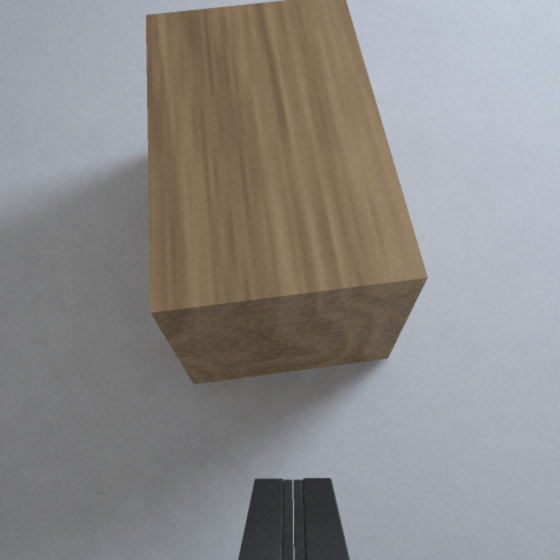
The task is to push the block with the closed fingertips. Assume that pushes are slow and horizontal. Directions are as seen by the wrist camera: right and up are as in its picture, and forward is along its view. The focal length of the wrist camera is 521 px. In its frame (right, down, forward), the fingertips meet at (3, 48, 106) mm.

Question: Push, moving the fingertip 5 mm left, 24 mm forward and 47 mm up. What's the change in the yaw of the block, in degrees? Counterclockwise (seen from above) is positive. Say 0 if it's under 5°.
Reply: 0
